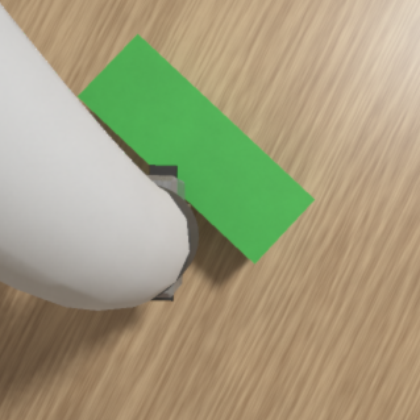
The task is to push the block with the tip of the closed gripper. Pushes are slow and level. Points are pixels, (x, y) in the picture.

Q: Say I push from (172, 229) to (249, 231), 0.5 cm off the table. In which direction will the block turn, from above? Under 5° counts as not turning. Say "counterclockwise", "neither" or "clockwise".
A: counterclockwise
